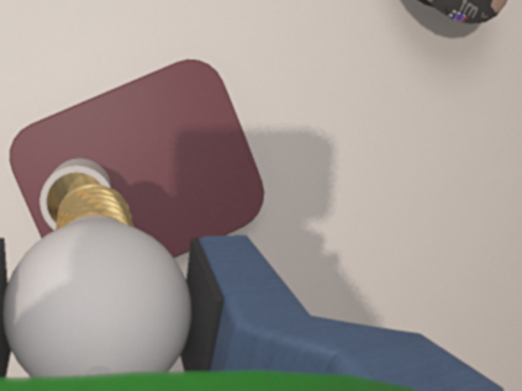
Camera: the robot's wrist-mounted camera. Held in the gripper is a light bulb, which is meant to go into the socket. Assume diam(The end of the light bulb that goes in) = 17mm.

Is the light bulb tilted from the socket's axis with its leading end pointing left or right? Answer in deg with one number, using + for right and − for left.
-2
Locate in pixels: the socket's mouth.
(76, 202)
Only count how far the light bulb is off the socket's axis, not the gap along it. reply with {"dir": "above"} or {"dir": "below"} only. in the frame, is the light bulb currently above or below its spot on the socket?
{"dir": "above"}
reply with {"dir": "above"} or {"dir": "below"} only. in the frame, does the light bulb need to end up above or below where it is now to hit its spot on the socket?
{"dir": "below"}
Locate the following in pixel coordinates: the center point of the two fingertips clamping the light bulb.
(96, 296)
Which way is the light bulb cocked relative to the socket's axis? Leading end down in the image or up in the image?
Up
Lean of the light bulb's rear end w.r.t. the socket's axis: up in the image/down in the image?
Down
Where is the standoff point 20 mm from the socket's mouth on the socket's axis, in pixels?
(73, 216)
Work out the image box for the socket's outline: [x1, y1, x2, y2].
[46, 172, 107, 231]
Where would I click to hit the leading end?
(93, 216)
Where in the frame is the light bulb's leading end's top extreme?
(93, 185)
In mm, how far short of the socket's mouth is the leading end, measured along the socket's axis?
Hard to tell from nearly end-on: probably 24 to 39 mm. A look from the side would help.
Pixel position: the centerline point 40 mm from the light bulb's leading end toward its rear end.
(97, 327)
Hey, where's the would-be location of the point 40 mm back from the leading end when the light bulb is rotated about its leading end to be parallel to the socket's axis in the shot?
(90, 273)
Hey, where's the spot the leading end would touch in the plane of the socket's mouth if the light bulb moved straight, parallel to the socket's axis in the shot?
(94, 193)
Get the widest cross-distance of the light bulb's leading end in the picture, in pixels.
67 px
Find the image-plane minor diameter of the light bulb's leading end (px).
60 px
